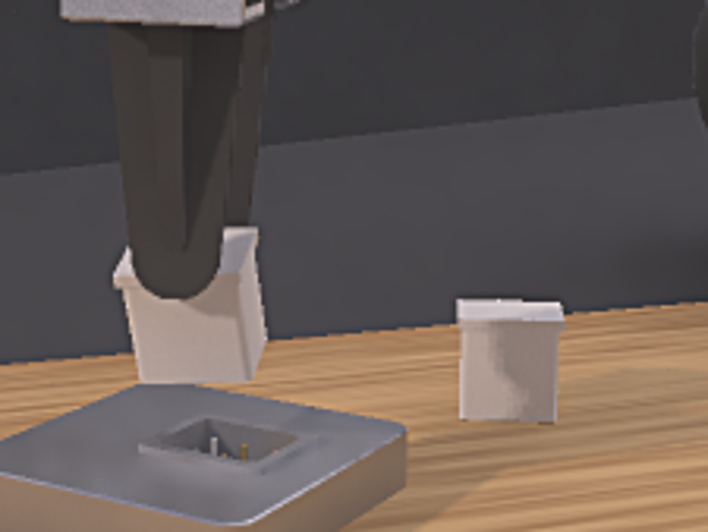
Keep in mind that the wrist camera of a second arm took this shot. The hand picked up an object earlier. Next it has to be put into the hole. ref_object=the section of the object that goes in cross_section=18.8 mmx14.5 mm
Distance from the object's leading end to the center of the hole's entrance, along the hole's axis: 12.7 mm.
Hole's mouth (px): (228, 439)
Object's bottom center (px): (204, 360)
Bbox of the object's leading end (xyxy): [138, 336, 268, 385]
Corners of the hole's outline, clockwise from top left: (153, 442), (205, 417), (303, 436), (253, 463)
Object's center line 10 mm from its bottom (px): (195, 307)
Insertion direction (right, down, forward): [-0.01, 0.98, 0.18]
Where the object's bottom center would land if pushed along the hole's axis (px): (205, 434)

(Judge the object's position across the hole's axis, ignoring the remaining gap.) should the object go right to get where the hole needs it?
yes

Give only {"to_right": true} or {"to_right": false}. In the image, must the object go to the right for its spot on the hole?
{"to_right": true}

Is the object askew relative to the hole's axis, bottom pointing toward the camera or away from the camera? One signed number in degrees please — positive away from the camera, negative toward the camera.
+15

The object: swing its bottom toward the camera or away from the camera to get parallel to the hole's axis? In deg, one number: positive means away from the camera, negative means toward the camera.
-15

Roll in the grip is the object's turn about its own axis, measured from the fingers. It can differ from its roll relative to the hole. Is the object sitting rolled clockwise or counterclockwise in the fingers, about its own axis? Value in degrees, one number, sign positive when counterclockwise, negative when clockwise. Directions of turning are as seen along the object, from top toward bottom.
-1

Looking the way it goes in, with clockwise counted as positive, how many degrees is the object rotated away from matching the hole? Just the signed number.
-21

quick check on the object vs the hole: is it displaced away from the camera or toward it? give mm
away from the camera, 2.9 mm

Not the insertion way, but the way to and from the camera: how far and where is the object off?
2.9 mm too far from the camera

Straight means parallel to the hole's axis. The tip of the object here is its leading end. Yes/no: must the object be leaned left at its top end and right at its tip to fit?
no
